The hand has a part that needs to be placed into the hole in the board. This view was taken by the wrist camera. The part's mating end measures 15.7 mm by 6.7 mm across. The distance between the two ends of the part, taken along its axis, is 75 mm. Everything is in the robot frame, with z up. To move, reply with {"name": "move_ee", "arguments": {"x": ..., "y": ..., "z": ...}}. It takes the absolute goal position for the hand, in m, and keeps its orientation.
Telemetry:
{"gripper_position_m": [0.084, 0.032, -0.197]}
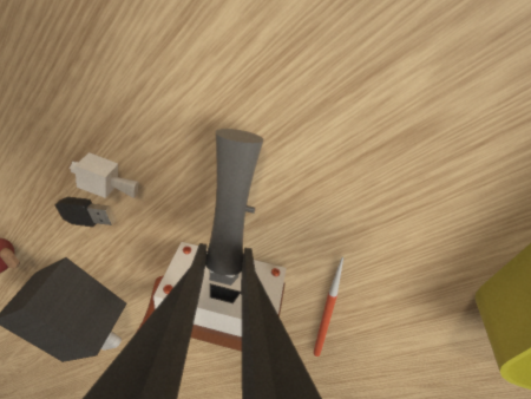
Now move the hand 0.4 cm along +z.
{"name": "move_ee", "arguments": {"x": 0.084, "y": 0.032, "z": -0.193}}
